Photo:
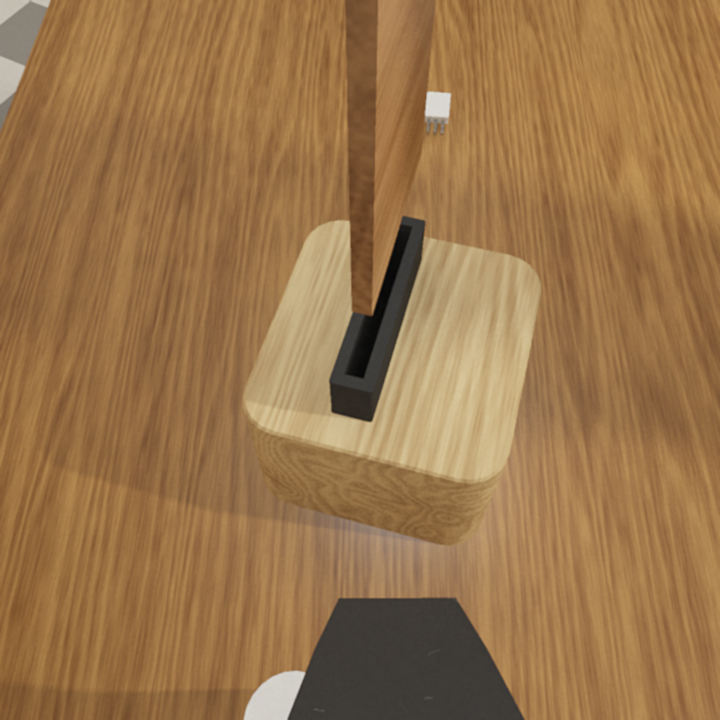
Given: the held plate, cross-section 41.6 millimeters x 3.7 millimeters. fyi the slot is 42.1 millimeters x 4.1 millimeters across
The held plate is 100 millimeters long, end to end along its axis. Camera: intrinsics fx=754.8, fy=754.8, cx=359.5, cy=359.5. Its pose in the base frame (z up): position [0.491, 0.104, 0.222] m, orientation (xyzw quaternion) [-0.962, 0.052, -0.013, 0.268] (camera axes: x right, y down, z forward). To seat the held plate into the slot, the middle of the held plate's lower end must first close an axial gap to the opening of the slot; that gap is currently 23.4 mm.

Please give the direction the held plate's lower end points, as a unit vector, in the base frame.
[0.00, 0.00, -1.00]
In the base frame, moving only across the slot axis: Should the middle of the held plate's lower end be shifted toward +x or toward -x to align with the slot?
-x
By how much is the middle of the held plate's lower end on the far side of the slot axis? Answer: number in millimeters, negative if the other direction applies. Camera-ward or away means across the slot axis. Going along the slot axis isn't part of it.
-1
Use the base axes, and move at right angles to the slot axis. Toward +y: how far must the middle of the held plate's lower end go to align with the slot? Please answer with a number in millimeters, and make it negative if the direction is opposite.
1
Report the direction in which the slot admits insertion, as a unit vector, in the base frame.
[0.00, 0.00, -1.00]
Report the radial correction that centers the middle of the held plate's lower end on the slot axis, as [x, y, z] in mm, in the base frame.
[-1.0, 1.0, 0.0]
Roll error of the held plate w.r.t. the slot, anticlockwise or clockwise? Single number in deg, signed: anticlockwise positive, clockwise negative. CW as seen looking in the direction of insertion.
1
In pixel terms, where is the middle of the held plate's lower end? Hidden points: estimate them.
(389, 226)
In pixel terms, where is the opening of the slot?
(380, 295)
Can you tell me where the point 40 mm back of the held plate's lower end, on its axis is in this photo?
(397, 42)
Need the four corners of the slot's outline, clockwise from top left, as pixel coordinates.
(395, 222), (412, 226), (363, 379), (344, 374)
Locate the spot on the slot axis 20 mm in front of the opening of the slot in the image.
(382, 235)
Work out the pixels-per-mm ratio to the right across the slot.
4.6
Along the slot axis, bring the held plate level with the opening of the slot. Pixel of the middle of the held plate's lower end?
(385, 299)
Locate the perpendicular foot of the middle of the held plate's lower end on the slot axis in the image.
(383, 223)
